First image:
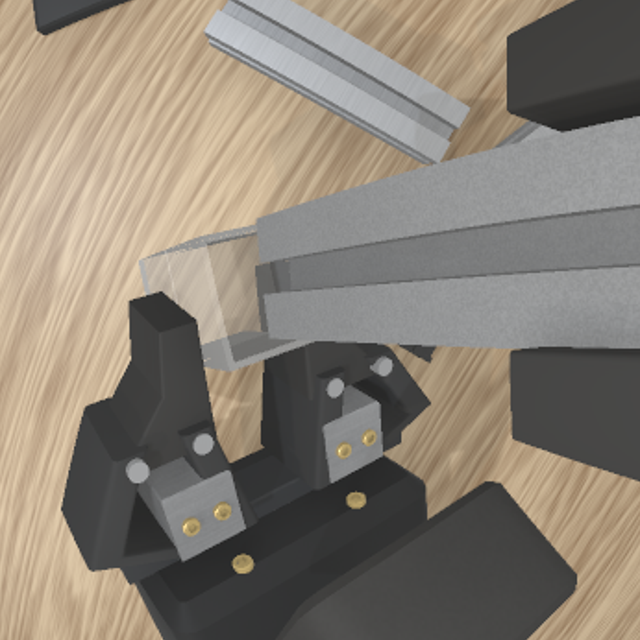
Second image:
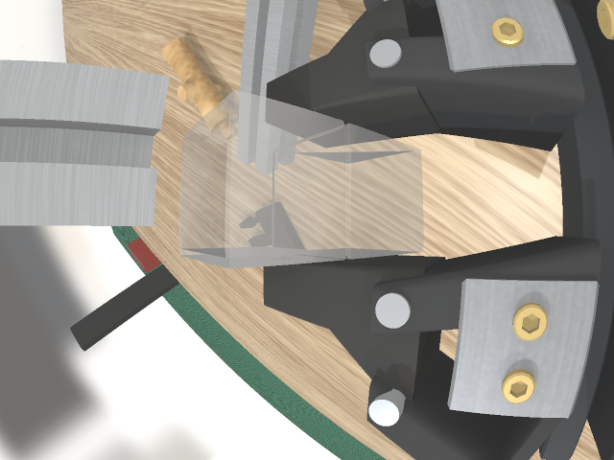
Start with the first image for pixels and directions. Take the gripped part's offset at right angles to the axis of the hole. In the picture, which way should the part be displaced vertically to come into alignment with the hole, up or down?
Down
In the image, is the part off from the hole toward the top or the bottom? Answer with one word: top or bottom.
top
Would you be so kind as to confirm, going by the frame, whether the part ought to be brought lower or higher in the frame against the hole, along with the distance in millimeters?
Lower, 2.0 mm
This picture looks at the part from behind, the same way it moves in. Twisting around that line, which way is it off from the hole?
Clockwise.
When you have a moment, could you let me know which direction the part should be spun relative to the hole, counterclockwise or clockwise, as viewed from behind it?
Counterclockwise
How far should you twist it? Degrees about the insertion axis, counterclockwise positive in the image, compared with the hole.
+6.6
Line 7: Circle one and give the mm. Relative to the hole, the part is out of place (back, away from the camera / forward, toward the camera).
Back, away from the camera, 4.2 mm
